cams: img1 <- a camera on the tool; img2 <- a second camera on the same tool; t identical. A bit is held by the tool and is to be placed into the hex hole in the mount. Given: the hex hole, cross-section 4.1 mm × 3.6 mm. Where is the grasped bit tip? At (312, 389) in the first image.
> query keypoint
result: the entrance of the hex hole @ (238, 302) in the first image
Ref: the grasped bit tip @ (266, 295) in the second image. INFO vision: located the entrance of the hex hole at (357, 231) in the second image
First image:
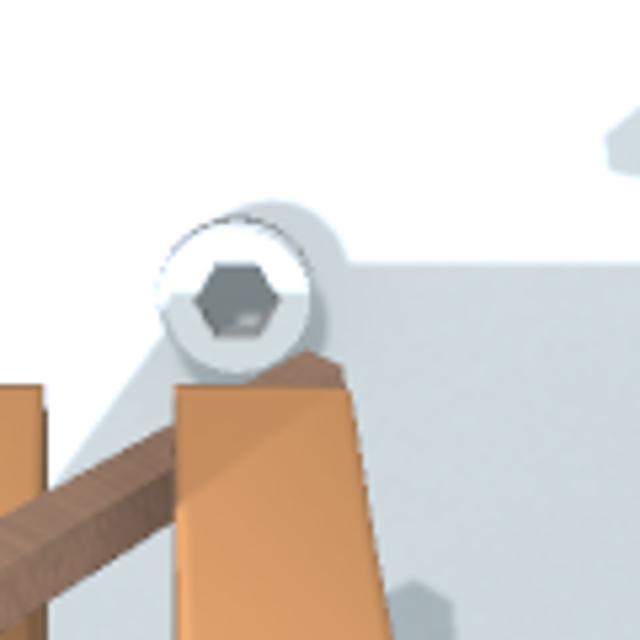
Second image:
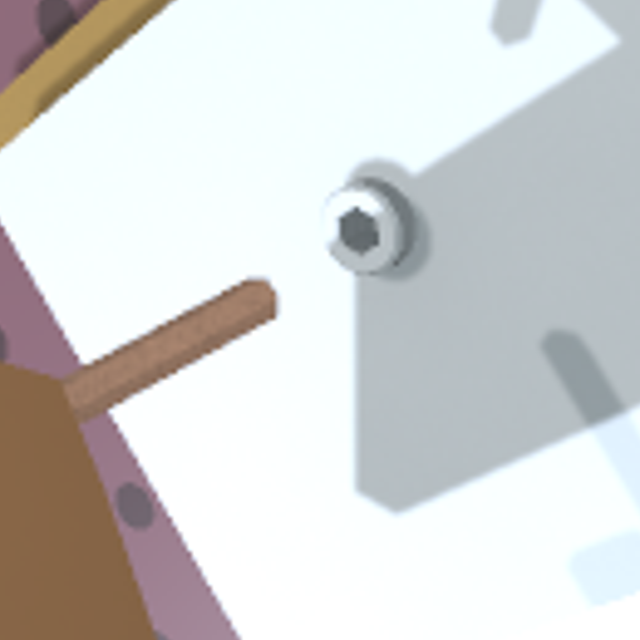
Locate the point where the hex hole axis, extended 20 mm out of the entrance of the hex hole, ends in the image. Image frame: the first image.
(255, 367)
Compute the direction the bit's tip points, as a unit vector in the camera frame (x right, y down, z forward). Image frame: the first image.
[0.33, -0.16, 0.93]
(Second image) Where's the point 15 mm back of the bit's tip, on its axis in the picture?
(106, 382)
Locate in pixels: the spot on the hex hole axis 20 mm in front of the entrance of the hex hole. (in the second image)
(210, 304)
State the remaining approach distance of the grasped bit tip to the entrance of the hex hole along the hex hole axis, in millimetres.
17 mm
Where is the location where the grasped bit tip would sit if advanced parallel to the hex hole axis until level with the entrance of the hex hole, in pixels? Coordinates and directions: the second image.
(389, 232)
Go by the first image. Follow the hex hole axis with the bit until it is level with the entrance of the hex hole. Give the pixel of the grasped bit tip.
(291, 331)
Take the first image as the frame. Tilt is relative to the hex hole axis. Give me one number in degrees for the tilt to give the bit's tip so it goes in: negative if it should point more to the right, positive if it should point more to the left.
+18°
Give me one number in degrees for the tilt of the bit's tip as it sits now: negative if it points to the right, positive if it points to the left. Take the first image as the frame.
-18°
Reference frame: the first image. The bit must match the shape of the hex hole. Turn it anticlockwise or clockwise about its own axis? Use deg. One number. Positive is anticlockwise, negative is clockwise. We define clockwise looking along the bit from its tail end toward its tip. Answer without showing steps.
23
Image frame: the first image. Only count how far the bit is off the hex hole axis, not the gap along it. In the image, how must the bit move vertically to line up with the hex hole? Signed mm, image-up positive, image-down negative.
+1 mm
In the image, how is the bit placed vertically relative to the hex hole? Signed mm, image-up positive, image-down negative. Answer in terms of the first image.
-1 mm
